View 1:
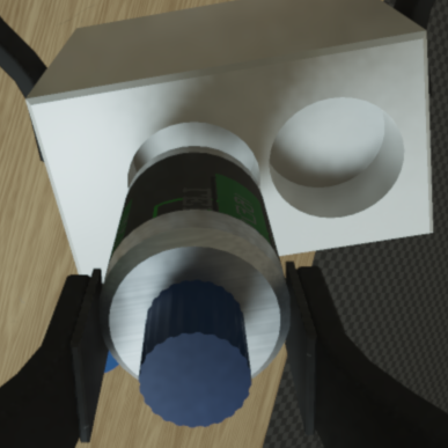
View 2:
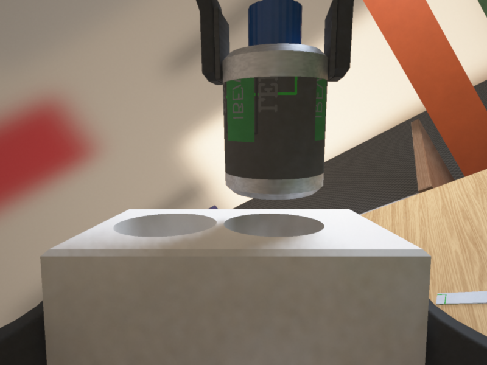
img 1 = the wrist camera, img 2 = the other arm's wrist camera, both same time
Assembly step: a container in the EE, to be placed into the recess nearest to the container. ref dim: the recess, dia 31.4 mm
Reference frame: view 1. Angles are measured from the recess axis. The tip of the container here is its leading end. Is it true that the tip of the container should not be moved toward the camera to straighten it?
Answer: No

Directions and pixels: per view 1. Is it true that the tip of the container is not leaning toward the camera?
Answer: Yes
